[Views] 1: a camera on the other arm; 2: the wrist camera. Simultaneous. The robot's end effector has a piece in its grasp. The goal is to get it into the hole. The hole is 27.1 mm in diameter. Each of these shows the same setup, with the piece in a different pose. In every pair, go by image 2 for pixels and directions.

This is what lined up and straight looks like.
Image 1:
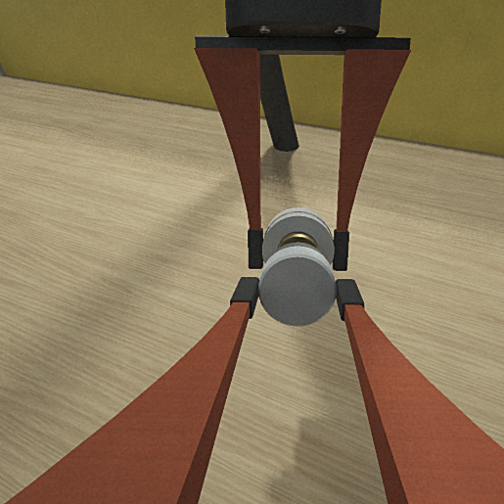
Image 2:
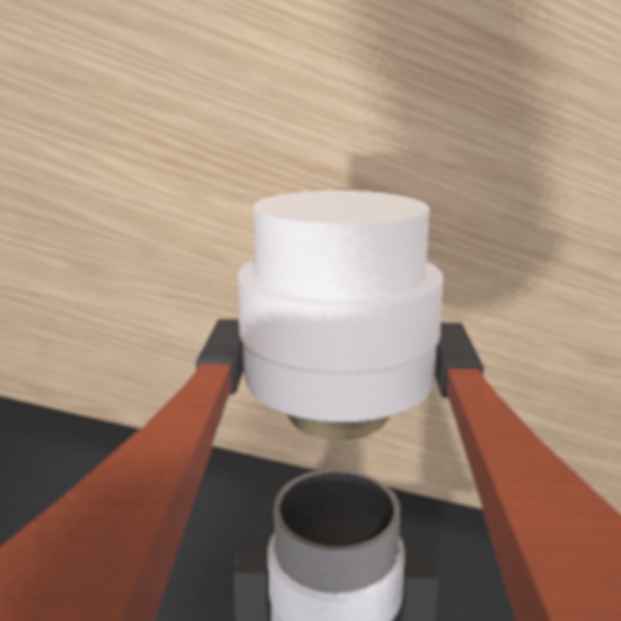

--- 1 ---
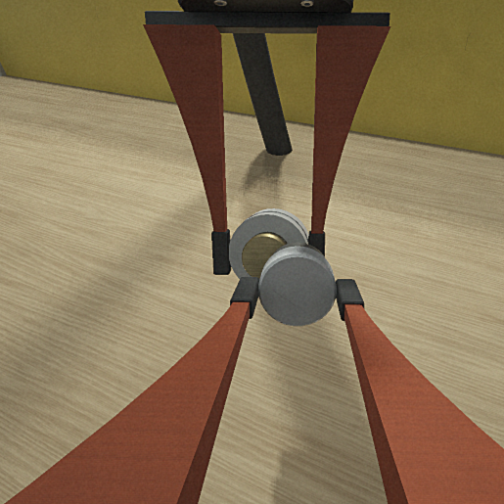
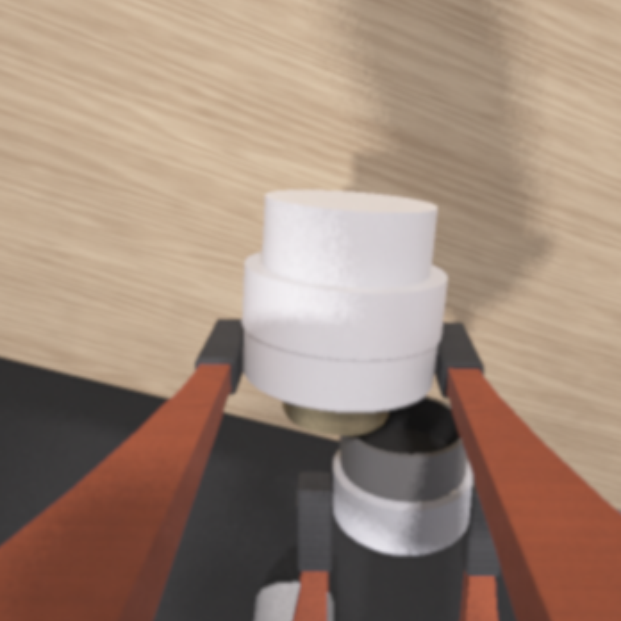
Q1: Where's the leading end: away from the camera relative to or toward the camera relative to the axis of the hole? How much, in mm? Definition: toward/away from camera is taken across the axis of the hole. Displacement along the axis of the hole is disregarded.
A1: Toward, 5.6 mm
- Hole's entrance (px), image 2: (404, 421)
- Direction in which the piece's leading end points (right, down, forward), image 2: [-0.07, 0.98, 0.21]

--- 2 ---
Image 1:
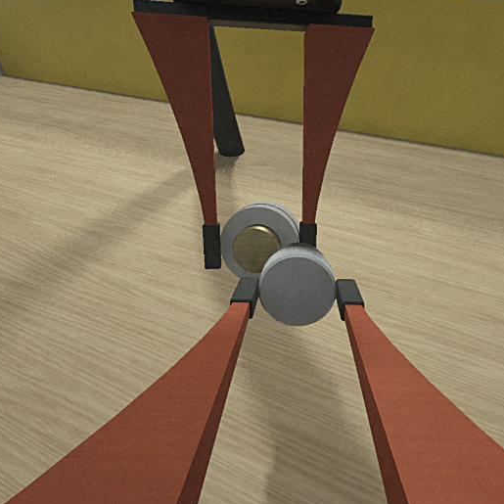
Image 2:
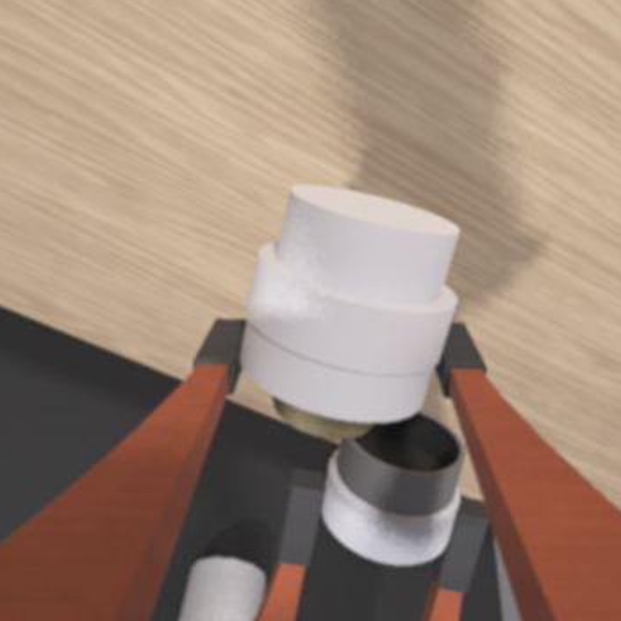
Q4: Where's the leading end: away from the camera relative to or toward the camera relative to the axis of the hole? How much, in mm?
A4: Toward, 10.7 mm
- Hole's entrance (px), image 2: (404, 436)
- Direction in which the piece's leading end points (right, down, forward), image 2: [-0.23, 0.94, 0.25]
